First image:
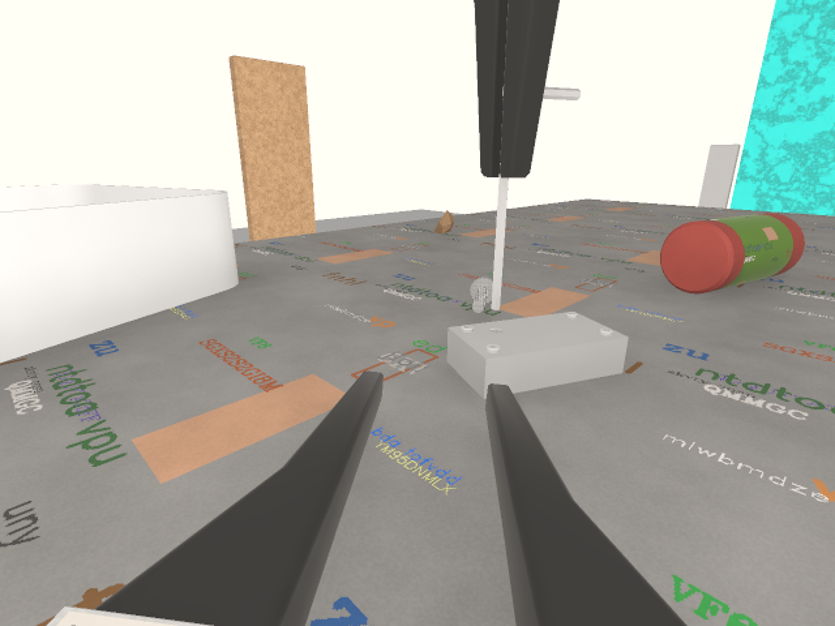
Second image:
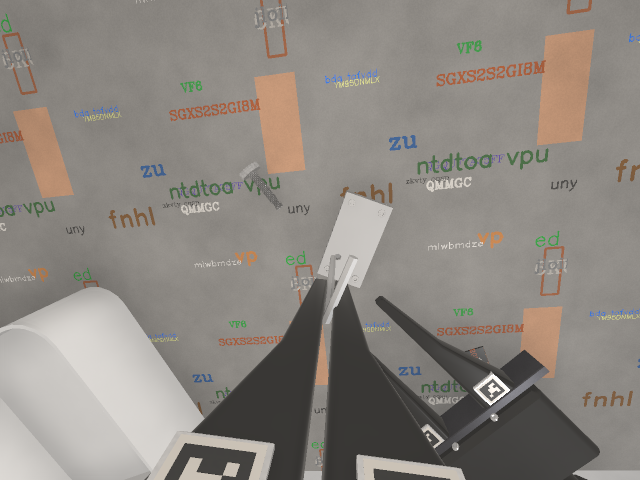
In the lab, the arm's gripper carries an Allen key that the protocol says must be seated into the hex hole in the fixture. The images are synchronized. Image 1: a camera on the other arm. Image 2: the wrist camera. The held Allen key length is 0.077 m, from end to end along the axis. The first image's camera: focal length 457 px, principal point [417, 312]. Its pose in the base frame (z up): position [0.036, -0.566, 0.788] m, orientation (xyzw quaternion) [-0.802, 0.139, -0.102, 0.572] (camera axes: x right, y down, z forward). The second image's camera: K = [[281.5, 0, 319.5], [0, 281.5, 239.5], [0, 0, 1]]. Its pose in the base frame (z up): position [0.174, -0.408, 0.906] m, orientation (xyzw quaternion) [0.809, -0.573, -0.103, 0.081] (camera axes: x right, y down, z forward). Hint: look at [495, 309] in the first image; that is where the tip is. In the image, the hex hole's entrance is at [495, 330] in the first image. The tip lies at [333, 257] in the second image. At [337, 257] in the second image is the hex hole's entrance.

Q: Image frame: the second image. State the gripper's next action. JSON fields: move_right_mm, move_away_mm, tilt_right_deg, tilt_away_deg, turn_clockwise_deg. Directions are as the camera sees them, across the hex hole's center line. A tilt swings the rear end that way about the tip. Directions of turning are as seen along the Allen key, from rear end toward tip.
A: {"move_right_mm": 3.0, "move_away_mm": 2.1, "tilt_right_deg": 0, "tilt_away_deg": 0, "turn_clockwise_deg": -2}
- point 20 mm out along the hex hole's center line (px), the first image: [499, 279]
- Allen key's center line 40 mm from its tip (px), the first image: [502, 201]
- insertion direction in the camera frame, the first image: [0.00, 0.95, 0.32]
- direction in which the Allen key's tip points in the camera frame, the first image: [0.00, 0.95, 0.32]
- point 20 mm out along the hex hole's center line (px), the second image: [337, 267]
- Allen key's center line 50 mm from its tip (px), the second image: [329, 289]
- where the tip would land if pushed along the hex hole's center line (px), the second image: [333, 253]
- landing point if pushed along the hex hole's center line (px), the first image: [494, 327]
